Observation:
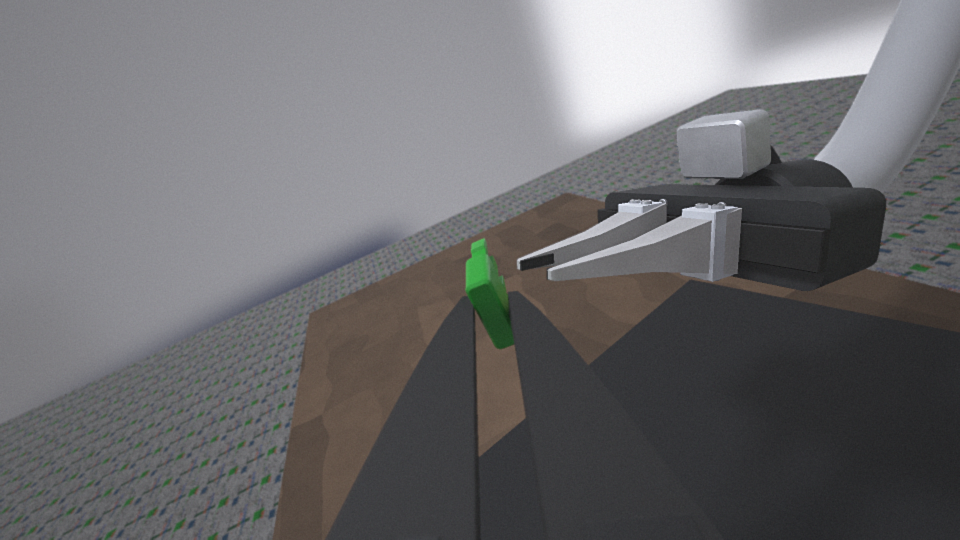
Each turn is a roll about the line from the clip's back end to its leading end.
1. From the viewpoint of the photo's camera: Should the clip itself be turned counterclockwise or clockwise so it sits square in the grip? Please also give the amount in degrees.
Clockwise, 18 degrees
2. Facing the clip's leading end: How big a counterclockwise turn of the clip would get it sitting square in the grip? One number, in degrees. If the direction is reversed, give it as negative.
18
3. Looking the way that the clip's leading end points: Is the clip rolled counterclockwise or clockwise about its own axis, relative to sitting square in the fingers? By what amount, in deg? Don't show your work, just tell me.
Counterclockwise, 18 degrees
